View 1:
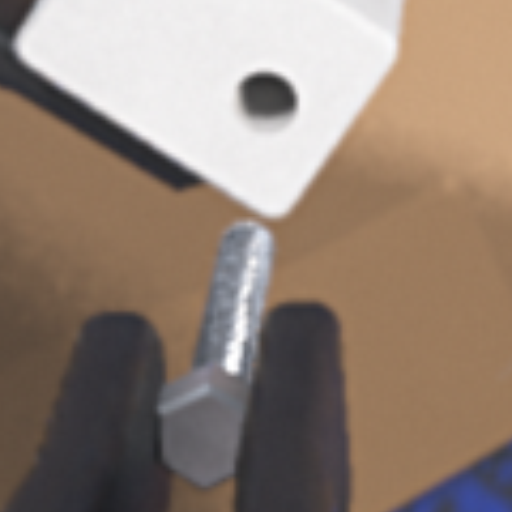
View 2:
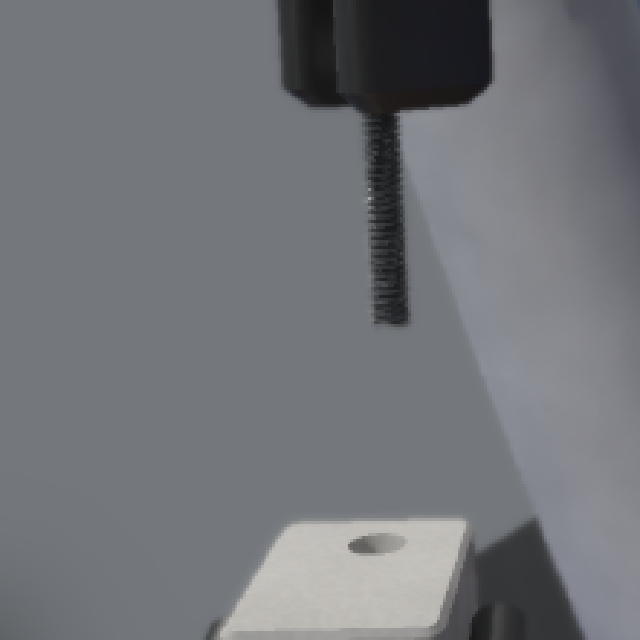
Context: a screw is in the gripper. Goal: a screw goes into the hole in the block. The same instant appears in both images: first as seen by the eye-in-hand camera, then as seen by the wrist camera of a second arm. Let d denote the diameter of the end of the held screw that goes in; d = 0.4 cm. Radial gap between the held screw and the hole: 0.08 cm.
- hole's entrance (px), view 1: [265, 102]
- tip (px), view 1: [247, 246]
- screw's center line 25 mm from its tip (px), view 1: [209, 423]
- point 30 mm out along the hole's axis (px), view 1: [220, 268]
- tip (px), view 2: [391, 325]
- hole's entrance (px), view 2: [377, 544]
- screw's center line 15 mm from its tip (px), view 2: [383, 165]
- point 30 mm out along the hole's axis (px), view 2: [360, 226]
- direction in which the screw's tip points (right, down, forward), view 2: [0.04, 1.00, 0.08]
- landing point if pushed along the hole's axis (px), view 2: [402, 534]
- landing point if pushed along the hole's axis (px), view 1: [274, 137]
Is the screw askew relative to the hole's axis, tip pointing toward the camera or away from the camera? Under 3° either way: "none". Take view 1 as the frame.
none
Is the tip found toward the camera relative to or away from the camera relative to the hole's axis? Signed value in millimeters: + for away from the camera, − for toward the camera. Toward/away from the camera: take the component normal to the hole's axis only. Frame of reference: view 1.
3
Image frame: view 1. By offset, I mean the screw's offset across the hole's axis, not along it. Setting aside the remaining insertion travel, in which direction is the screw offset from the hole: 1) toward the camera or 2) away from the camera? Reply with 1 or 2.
2
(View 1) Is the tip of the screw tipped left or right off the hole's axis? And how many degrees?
left, 1°
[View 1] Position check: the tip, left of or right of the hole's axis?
right
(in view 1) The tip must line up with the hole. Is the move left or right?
left
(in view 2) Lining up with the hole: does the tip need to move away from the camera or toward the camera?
toward
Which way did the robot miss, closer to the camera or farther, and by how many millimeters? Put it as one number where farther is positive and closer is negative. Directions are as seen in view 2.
+2 mm
